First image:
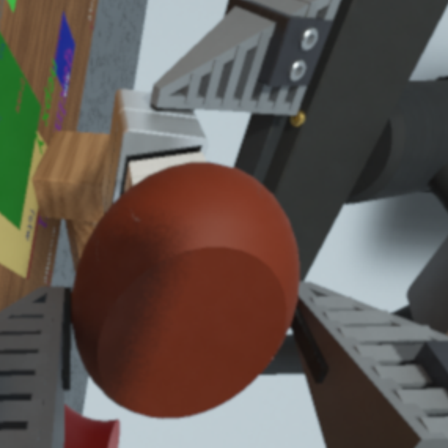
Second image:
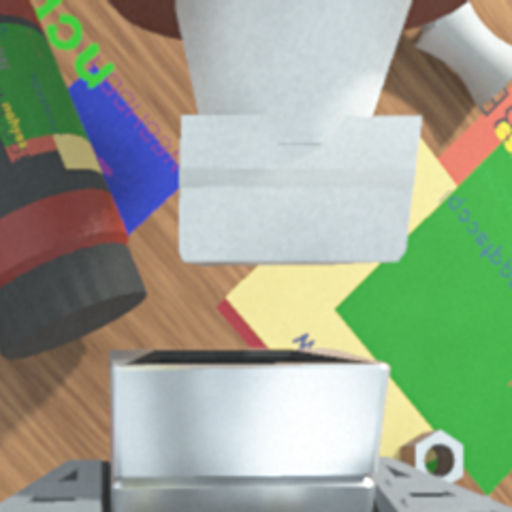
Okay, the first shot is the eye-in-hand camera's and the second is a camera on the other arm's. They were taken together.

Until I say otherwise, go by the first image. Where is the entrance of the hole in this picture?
(154, 195)

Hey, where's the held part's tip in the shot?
(155, 199)

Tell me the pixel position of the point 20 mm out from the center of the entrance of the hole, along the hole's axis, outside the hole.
(163, 232)

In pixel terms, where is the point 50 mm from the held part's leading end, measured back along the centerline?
(184, 329)

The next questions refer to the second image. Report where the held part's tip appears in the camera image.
(275, 263)

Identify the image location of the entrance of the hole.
(235, 356)

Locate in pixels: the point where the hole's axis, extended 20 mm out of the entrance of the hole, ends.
(243, 202)

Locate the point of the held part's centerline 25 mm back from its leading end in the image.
(288, 55)

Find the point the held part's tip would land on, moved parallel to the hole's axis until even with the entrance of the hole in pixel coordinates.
(269, 354)

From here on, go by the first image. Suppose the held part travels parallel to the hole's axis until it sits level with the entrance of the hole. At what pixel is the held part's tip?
(149, 177)

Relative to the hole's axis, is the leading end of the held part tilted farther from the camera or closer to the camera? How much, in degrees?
0°

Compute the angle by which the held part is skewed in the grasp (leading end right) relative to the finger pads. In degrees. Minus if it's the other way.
0

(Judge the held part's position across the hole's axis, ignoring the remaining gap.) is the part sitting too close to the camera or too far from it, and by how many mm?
too close to the camera, 5.9 mm

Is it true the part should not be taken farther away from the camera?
No

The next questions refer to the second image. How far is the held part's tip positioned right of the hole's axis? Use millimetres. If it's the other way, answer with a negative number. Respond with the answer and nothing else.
4.8

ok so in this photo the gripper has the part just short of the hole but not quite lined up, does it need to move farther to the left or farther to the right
farther to the left
